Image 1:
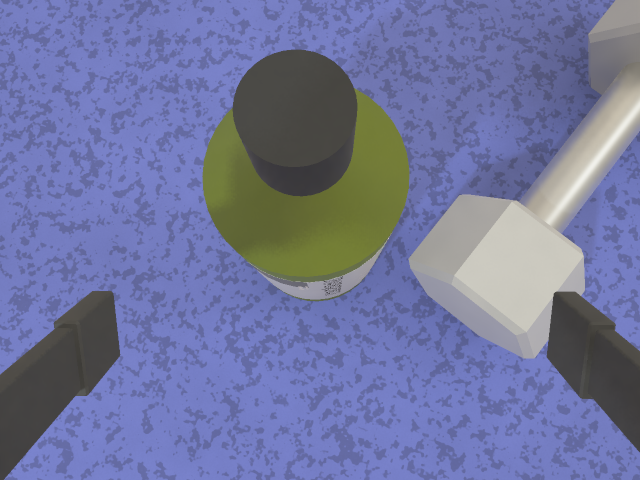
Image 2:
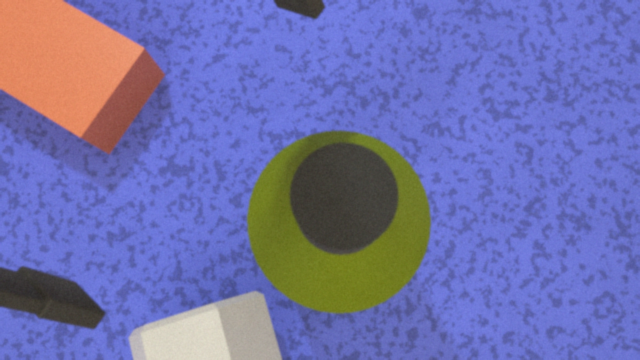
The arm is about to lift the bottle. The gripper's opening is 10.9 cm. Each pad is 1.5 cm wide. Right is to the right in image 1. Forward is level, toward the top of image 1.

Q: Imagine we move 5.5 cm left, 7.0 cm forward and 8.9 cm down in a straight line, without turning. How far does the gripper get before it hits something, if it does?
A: About 7.0 cm
